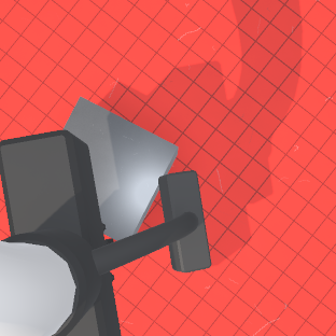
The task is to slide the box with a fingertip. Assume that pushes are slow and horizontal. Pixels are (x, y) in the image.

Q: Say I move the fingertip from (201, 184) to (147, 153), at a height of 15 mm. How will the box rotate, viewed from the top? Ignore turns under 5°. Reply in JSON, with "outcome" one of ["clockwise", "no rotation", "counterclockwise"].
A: {"outcome": "counterclockwise"}

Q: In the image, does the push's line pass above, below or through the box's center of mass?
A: Above it

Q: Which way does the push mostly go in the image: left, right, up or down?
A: left
